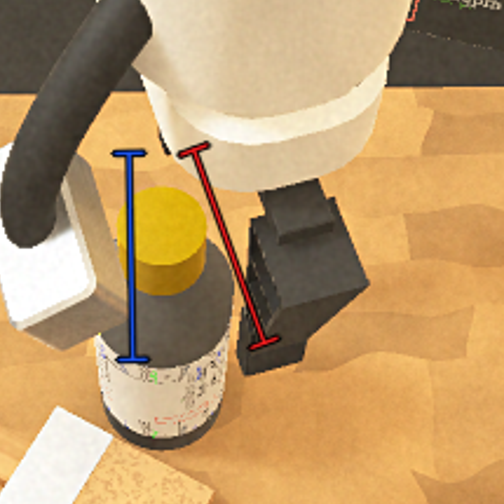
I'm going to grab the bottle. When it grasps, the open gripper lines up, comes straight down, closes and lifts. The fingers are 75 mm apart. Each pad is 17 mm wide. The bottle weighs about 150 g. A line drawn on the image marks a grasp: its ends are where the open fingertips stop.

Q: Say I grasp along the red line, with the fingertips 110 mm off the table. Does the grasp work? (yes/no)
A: no
